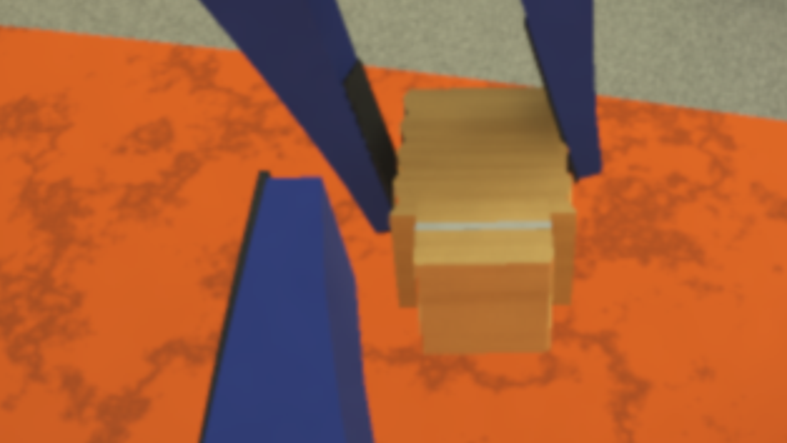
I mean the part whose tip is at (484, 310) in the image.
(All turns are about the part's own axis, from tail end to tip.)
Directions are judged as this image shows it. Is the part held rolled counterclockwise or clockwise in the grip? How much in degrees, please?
Clockwise, 17.9°
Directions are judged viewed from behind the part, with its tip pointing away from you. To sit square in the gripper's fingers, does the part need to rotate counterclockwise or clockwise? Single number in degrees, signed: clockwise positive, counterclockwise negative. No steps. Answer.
17.9
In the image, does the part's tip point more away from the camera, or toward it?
Toward
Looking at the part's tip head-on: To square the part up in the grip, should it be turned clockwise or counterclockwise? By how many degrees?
Counterclockwise, 17.9°
